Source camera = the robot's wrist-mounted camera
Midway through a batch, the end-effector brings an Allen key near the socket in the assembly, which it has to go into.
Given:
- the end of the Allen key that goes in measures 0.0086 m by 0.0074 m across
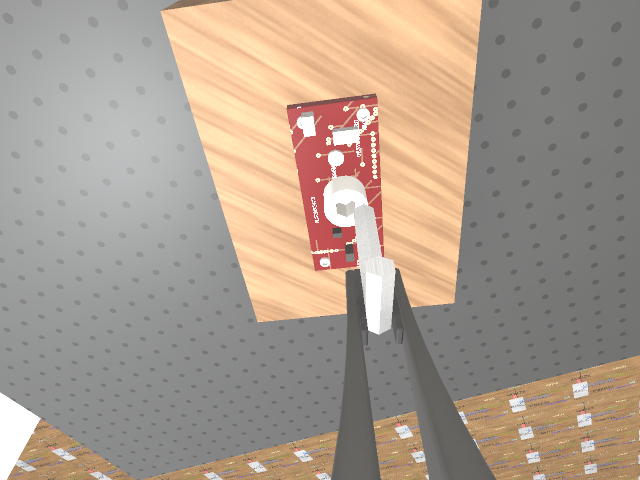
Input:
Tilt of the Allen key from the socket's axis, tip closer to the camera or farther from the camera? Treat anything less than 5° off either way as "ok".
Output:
ok
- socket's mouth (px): (346, 208)
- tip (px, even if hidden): (363, 212)
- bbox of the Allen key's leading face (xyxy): [355, 204, 371, 219]
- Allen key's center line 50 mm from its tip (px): (377, 308)
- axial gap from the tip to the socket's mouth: 4.9 mm
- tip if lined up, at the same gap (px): (347, 215)
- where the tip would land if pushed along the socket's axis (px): (362, 205)
